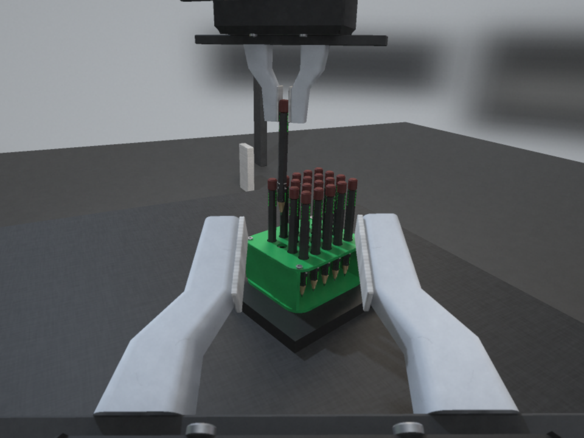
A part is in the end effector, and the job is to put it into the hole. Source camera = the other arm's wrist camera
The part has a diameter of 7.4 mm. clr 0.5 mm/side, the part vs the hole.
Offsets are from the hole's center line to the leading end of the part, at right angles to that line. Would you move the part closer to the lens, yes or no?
Yes
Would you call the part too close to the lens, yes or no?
No
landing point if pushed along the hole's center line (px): (280, 243)
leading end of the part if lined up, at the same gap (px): (282, 217)
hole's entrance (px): (281, 245)
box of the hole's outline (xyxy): [276, 243, 287, 248]
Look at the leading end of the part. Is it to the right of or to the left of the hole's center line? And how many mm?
1.1 mm left
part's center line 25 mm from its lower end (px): (281, 185)
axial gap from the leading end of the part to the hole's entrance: 24.6 mm
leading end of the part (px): (281, 215)
